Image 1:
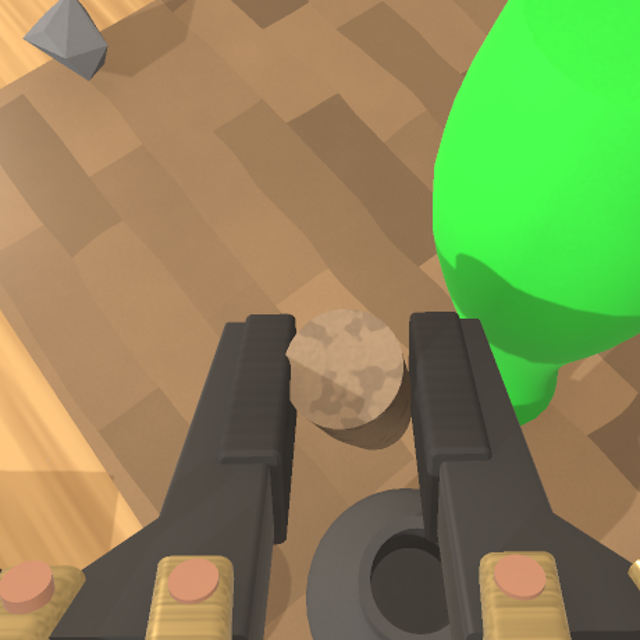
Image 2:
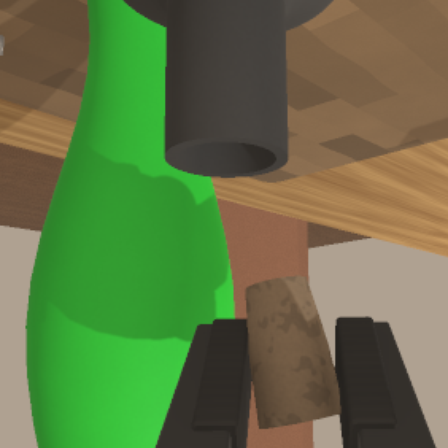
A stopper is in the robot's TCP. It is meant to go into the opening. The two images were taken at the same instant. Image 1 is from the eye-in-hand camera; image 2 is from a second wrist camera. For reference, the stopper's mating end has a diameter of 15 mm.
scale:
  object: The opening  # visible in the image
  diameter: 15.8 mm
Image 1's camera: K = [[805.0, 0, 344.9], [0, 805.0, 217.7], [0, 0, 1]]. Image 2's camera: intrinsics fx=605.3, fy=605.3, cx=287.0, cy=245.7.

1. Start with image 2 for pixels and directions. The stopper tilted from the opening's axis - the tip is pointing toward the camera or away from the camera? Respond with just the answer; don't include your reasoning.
Away

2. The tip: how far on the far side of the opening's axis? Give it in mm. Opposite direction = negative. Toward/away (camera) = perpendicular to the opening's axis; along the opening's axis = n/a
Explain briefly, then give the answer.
Tip at (276, 284), opening at (227, 159)
Gap along the axis ≈ 17.3 mm
Pushed straight in, it lands at (274, 196)
Its miss has a component of 37.0 px away from the camera
Scale that way ≈ 1.65 px/mm
Offset = 37.0 / 1.65 = 22.4 mm
Final answer: 22.4
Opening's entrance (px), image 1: (418, 579)
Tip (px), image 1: (373, 411)
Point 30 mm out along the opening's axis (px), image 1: (432, 558)
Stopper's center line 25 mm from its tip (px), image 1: (343, 368)
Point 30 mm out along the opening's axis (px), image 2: (227, 350)
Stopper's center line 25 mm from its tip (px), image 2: (301, 417)
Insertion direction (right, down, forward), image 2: [-0.02, -0.98, 0.18]
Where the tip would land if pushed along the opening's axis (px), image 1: (372, 438)

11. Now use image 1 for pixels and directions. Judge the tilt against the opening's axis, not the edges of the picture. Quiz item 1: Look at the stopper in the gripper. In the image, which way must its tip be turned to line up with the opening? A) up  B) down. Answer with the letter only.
B

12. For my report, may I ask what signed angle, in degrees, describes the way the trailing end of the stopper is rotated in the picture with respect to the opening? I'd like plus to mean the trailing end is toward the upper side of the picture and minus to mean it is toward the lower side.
-3°
